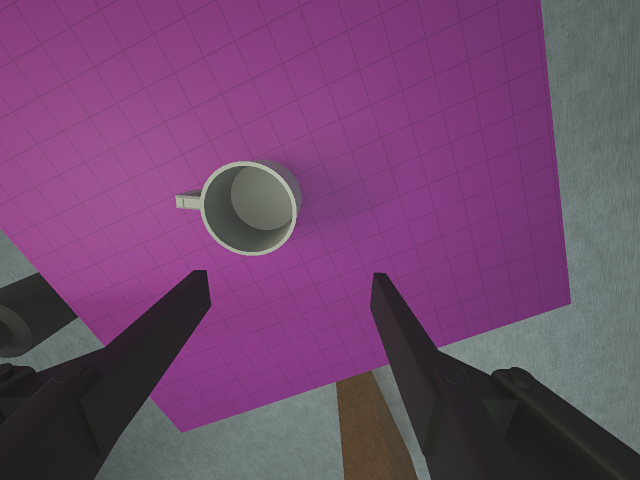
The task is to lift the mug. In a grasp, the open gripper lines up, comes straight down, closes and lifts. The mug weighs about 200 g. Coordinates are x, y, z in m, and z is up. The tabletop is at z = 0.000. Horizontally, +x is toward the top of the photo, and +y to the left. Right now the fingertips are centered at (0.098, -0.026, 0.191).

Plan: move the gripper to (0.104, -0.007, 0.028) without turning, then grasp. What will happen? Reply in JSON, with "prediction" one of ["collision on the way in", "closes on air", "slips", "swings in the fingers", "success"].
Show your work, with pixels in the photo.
Open fingertips: (252, 204) and (321, 205)
Their height above the table: 0.028 m
Way in: clear.
The fingers overlap it by 0.047 m from their tips.
Width at the pads: 0.005 m
Once gripped, the pads press on it about 5° from head-on.
Weight: about 200 g
Center of mass: (254, 201), 0.045 m horizontally from the middle of where it's gripped
The pads can hold that.
Answer: {"prediction": "success"}
